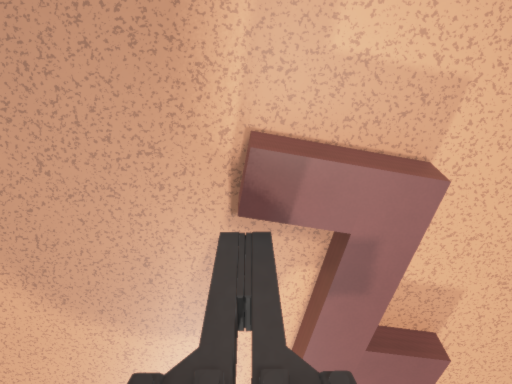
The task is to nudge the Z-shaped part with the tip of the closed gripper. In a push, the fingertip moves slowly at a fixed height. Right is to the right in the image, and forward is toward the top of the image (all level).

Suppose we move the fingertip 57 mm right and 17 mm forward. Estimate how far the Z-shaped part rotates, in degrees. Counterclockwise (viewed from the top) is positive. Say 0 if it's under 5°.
-26

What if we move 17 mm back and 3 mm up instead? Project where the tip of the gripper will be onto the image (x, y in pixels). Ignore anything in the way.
[246, 288]
